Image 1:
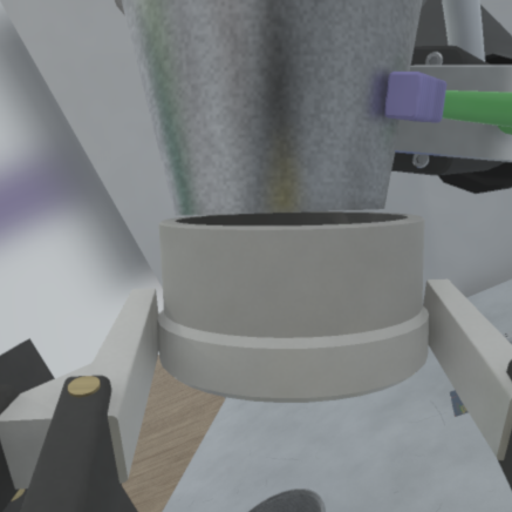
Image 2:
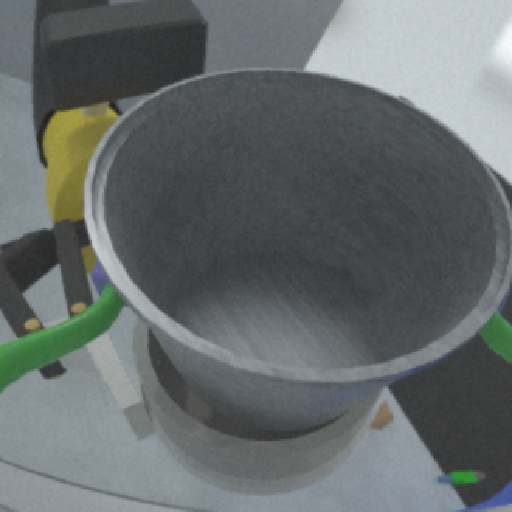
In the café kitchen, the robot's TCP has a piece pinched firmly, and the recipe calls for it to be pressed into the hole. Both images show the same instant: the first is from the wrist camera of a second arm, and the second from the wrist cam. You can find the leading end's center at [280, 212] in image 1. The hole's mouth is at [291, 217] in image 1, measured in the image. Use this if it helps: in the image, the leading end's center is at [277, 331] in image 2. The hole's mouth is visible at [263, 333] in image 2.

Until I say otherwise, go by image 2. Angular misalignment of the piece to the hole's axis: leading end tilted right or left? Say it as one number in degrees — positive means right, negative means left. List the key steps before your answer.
Leading end at [277, 331]
30 mm back along its center line: [295, 244]
If it were straight, that would be at [289, 240]
The difference has a component of 6.1 px right
At about 5.78 px/mm, that's 6.1 / 5.78 = 1.1 mm
Its rear end leans asin(1.1 / 30) = 2° that way, so its leading end points left
Final answer: -2

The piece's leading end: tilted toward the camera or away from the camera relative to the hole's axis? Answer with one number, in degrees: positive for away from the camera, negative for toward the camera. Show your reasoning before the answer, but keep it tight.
If it were straight, the piece would be seen about 32° from end-on
It's seen about 31° from end-on
Its rear end leans 32 - 31 = 1° toward the camera, so its leading end points away from the camera
Final answer: 1

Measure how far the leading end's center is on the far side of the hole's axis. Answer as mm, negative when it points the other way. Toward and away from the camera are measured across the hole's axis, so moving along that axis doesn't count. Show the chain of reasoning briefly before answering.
Image 2: leading end at [277, 331], hole at [263, 333]
Image 1: leading end at [280, 212], hole at [291, 217]
Let g be the gap along the axis, d the offset away from image 2's camera, and s the offset to the right in image 2
s ≈ 2.9 mm
In image 2 it looks 0.7 mm out along the axis: 0.53 g + 0.85 d - 0.02 s = 0.7
In image 1 it looks 1.3 mm out along the axis: 1.0 g - 0.05 d + 0.03 s = 1.3
Solving: g = 1.2 mm, d = 0.1 mm
Final answer: 0.1
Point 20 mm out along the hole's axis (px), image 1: [289, 125]
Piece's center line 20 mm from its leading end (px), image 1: [277, 121]
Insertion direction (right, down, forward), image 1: [0.02, 0.98, 0.17]
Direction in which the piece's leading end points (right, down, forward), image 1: [0.03, 0.99, 0.13]
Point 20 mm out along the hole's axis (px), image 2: [268, 278]
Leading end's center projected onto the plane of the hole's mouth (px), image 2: [276, 334]
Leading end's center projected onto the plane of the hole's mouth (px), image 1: [280, 217]
